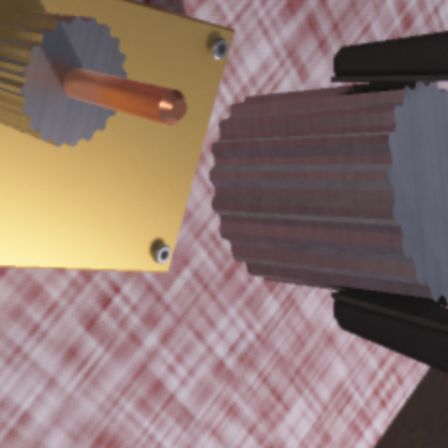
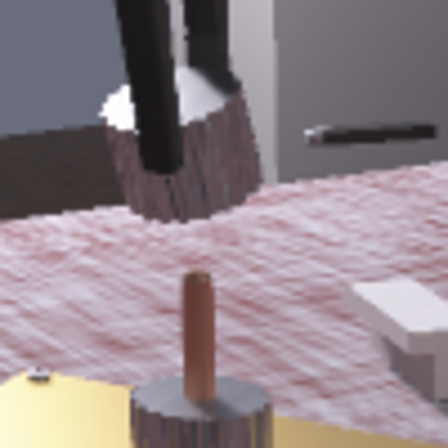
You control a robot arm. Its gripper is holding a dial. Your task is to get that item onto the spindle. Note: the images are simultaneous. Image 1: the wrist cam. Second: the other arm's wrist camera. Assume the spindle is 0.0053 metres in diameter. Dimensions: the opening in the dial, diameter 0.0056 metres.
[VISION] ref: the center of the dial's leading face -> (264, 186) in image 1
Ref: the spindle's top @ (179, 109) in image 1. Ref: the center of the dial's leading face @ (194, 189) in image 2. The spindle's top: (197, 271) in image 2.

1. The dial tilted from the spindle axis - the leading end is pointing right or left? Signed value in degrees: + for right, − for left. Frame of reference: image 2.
11
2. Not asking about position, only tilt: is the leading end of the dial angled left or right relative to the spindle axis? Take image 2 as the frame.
right
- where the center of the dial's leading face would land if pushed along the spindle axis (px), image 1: (183, 158)
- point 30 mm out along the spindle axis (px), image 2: (192, 94)
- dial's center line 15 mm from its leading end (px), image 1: (410, 188)
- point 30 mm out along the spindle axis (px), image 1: (434, 175)
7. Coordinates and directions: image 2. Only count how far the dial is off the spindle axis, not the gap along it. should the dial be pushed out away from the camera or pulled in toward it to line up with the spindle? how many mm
pulled in toward the camera, 8 mm
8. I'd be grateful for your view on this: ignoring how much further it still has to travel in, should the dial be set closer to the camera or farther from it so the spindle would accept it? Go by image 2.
closer
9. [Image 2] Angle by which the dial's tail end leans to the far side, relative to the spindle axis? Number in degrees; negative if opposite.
-15
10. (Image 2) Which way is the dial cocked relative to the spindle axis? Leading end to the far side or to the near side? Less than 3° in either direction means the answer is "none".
far side
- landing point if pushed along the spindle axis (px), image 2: (196, 259)
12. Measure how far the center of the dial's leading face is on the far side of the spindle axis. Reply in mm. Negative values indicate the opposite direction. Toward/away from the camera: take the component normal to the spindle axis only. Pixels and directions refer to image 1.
4
